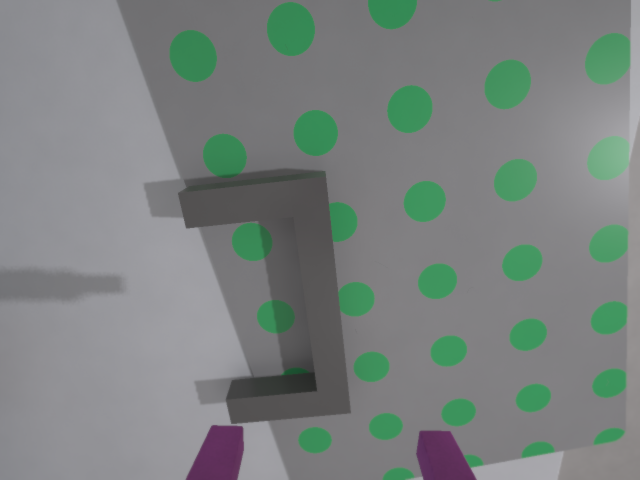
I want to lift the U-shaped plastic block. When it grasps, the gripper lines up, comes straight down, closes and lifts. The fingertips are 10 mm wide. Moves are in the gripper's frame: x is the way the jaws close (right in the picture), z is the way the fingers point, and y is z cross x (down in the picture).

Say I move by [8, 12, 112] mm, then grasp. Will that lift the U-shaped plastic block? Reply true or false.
true

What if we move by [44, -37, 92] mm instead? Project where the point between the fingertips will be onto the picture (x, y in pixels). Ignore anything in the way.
[415, 238]

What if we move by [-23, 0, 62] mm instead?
[277, 330]

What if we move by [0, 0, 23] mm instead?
[329, 390]

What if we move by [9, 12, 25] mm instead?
[351, 412]

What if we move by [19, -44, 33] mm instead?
[386, 268]

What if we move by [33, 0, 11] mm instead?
[428, 416]

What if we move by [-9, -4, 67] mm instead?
[307, 318]

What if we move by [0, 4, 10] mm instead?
[329, 426]
